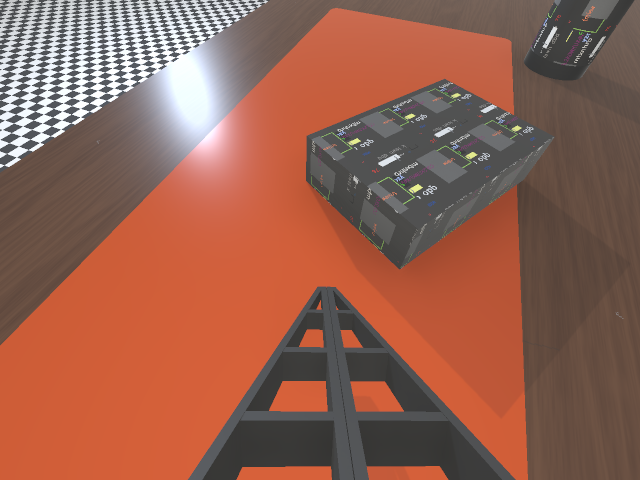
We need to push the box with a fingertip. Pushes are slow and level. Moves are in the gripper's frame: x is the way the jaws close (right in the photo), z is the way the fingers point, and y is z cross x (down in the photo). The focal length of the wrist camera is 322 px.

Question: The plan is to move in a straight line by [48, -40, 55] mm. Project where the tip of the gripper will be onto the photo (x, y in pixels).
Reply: [401, 194]

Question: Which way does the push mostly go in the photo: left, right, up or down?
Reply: up

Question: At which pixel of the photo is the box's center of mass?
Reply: [425, 159]

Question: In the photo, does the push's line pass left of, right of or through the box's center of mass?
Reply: Through it

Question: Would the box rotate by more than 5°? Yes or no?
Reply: No

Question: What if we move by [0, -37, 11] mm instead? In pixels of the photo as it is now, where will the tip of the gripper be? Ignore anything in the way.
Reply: [328, 210]

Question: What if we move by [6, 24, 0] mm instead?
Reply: [335, 334]

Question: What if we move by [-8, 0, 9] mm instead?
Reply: [310, 283]
